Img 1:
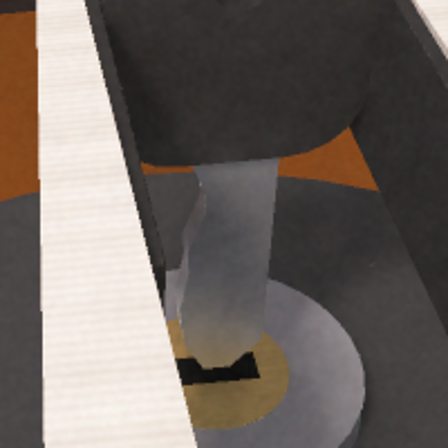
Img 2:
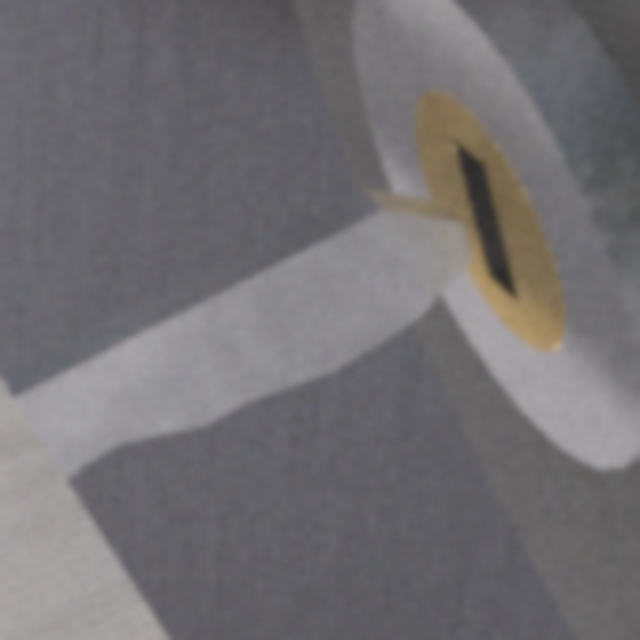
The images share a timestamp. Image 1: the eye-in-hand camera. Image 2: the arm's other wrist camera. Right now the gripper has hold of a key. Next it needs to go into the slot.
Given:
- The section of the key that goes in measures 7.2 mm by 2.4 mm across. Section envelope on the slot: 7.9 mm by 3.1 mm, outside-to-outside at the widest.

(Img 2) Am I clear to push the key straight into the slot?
Yes. It's lined up and straight, so slide it straight in.
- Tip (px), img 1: (213, 357)
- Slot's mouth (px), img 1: (209, 369)
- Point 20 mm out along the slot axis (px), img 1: (219, 188)
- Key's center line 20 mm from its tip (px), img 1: (225, 173)
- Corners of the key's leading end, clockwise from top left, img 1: (198, 348), (223, 345), (229, 366), (203, 368)
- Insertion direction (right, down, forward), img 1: [0.08, 0.76, 0.65]
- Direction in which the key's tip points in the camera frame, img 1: [0.07, 0.75, 0.65]
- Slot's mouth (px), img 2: (487, 222)
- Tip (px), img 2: (455, 231)
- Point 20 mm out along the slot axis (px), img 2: (78, 426)
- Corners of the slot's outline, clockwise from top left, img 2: (453, 137), (486, 163), (521, 304), (489, 276)
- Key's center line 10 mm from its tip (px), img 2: (246, 335)
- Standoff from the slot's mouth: 1.4 mm
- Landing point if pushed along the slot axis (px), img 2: (485, 216)
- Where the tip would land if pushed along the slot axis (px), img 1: (213, 368)
